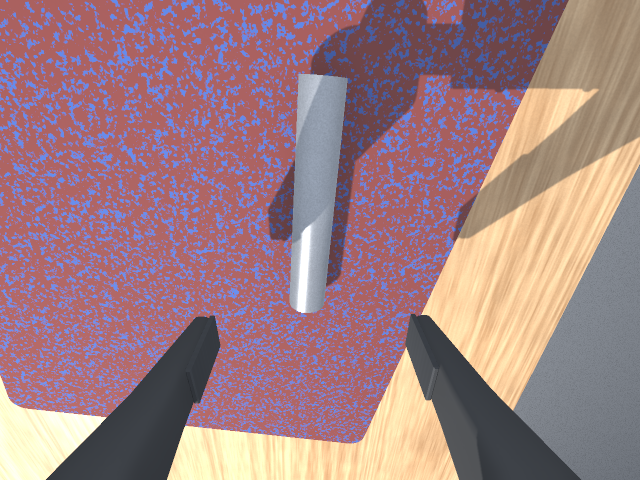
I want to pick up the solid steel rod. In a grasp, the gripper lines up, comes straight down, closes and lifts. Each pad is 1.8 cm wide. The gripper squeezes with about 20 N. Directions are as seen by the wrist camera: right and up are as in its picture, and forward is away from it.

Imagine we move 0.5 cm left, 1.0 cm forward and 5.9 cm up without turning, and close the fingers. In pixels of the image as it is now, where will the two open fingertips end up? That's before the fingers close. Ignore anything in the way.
(214, 201) and (390, 202)

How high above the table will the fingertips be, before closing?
0.3 cm

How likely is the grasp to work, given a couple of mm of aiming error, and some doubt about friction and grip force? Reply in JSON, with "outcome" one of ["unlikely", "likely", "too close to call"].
{"outcome": "likely"}
